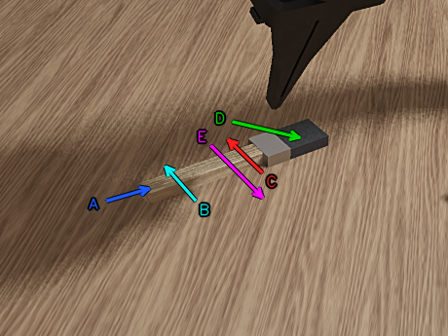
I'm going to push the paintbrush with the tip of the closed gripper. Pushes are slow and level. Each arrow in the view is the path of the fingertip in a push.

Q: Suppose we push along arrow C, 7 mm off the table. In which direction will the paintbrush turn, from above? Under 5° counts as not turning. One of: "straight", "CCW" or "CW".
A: CW
